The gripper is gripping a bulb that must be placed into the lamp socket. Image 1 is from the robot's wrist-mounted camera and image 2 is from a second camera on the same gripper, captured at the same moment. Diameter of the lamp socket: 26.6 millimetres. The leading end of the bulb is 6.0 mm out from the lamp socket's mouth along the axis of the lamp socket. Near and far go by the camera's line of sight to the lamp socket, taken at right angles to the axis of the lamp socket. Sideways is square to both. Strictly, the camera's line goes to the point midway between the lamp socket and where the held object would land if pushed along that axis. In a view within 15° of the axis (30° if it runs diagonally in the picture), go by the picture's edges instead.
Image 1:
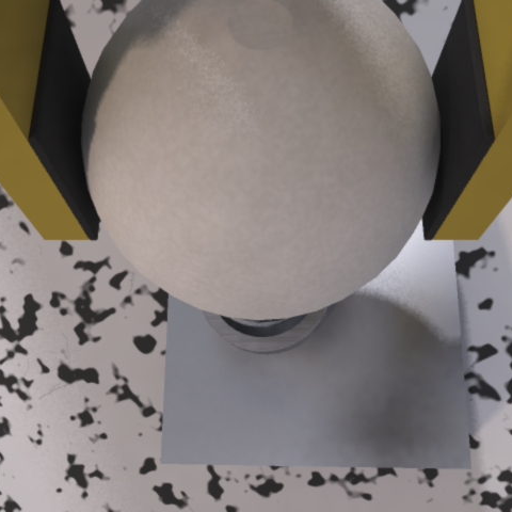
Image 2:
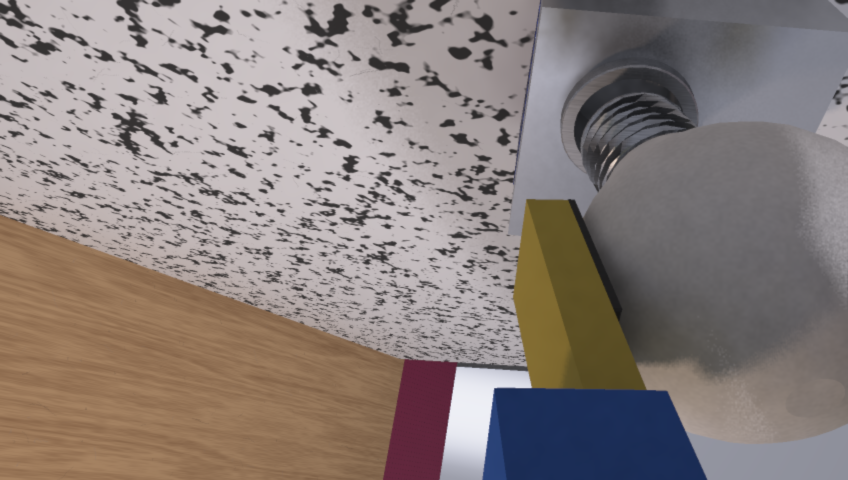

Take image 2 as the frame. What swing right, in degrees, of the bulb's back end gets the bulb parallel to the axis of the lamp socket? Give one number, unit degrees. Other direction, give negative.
-12

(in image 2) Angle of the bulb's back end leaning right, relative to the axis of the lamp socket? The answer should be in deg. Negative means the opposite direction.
12

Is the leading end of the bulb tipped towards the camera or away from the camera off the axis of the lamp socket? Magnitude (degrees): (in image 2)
Away, 1°
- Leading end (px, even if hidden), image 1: (260, 276)
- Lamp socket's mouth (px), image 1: (263, 282)
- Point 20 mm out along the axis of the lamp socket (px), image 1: (247, 260)
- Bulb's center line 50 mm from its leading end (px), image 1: (260, 170)
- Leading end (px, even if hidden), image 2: (630, 139)
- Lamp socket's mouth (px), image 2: (627, 128)
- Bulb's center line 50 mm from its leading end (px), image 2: (712, 255)
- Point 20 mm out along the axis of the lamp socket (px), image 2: (634, 169)
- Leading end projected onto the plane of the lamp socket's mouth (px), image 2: (628, 128)
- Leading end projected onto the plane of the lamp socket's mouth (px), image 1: (264, 282)
